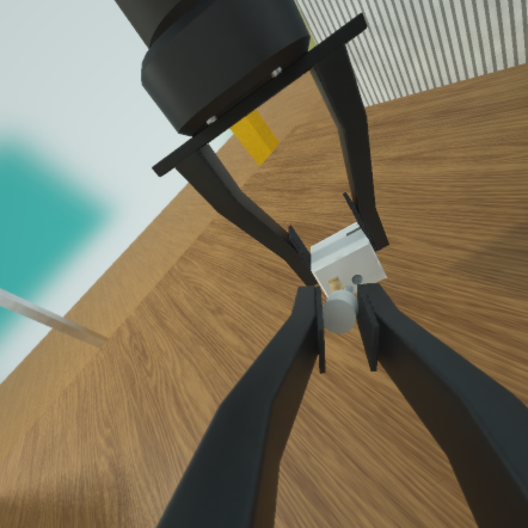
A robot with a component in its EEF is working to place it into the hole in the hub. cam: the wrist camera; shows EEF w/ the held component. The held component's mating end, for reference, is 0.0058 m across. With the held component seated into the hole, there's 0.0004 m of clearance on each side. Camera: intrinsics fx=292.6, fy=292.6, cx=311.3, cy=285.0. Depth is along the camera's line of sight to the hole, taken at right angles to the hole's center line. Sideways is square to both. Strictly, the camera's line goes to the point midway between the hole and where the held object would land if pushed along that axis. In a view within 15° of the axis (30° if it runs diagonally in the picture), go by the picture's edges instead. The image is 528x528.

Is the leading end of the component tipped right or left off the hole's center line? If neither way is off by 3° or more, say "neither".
right

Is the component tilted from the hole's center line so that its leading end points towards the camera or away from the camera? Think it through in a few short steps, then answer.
Leading end at (349, 290)
30 mm back along its center line: (341, 308)
If it were straight, that would be at (357, 317)
The difference has a component of 12.6 px towards the camera
At about 1.89 px/mm, that's 12.6 / 1.89 = 6.7 mm
Its back end leans asin(6.7 / 30) = 13° that way, so its leading end points away from the camera
Answer: away
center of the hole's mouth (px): (357, 279)
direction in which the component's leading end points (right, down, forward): [0.24, -0.26, 0.93]
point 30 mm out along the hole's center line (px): (366, 303)
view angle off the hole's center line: 25°
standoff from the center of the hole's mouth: 11.4 mm
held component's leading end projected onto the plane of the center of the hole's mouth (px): (347, 282)
